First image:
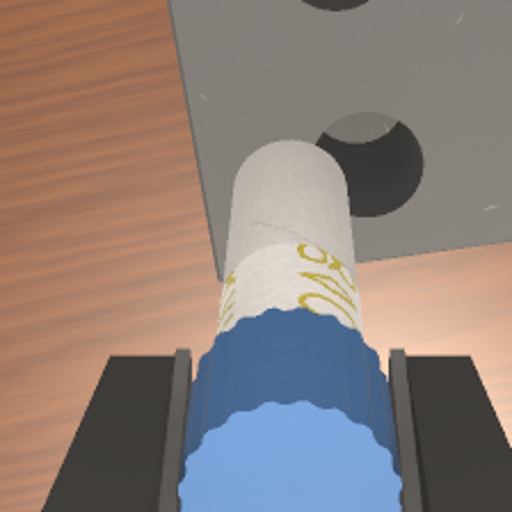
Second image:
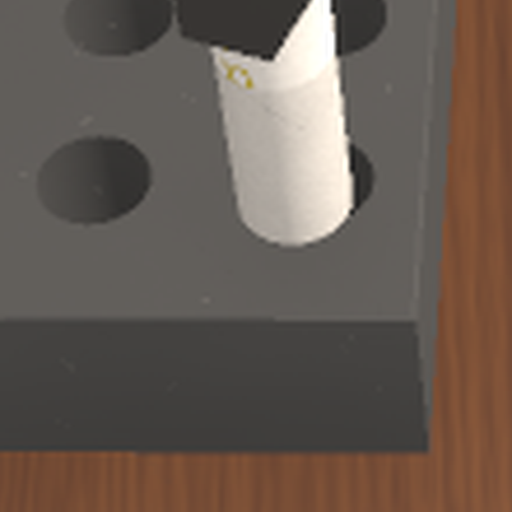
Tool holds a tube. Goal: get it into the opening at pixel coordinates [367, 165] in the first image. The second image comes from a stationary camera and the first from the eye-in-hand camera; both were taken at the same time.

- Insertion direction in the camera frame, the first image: [0.00, -0.23, 0.97]
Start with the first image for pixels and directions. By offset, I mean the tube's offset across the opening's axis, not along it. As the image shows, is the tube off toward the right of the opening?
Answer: No
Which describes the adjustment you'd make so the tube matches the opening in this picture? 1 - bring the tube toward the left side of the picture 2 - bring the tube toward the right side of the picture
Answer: 2
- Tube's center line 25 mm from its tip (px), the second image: x=276, y=61
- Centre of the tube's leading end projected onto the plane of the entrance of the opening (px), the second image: x=301, y=241
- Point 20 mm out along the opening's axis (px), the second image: x=302, y=69
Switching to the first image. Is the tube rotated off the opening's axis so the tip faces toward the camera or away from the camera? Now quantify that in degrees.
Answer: 0.0°
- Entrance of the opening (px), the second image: x=316, y=180
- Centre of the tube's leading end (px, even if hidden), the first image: x=290, y=190
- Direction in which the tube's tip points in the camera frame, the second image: [0.01, 0.63, 0.78]
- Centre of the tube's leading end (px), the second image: x=296, y=204
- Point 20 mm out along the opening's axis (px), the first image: x=378, y=237
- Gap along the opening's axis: 7 mm
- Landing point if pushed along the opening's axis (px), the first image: x=290, y=167
